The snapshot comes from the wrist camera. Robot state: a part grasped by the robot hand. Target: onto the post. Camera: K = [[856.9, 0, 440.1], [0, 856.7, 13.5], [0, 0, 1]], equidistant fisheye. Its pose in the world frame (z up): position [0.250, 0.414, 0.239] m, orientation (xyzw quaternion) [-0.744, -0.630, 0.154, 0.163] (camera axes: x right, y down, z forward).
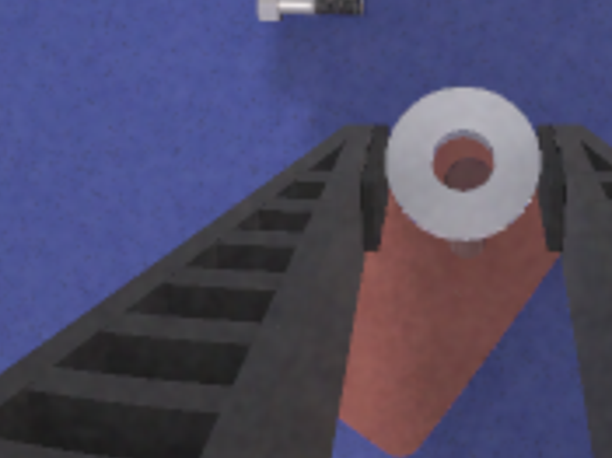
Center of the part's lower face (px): (463, 166)
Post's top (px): (469, 180)
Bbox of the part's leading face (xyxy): [388, 95, 538, 240]
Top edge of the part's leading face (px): (462, 95)
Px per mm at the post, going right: 5.9
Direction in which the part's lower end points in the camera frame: [0.03, 0.41, 0.91]
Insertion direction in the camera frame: [0.02, 0.44, 0.90]

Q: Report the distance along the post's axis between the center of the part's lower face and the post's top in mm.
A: Unclear when looking along the axis: roughly 0 to 16 mm. A look from the side would help.
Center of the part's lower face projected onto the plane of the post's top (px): (463, 179)

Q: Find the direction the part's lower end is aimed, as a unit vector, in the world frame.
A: [-0.03, 0.01, -1.00]

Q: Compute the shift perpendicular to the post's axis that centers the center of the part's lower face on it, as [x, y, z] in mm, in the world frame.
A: [0.4, 1.0, 0.0]

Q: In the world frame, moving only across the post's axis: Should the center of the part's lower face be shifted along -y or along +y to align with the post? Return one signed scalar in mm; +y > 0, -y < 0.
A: 1.0

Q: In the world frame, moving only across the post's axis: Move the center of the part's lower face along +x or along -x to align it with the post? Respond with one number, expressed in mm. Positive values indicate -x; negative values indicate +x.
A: -0.4

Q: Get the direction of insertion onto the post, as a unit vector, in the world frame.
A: [0.00, 0.00, -1.00]
